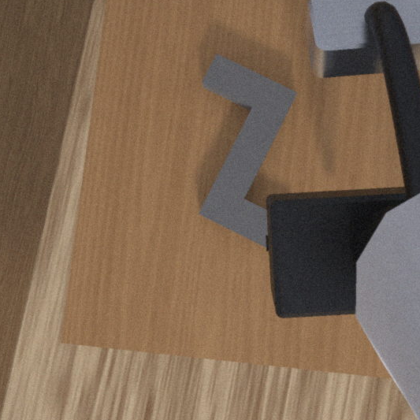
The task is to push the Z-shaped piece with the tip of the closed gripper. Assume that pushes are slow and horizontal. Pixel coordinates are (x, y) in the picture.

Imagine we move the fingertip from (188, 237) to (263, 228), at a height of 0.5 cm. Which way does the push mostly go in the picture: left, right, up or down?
right

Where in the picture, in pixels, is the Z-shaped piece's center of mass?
(248, 153)

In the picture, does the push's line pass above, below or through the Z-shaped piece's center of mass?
Below it

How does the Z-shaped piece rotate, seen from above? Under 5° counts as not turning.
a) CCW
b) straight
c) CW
a
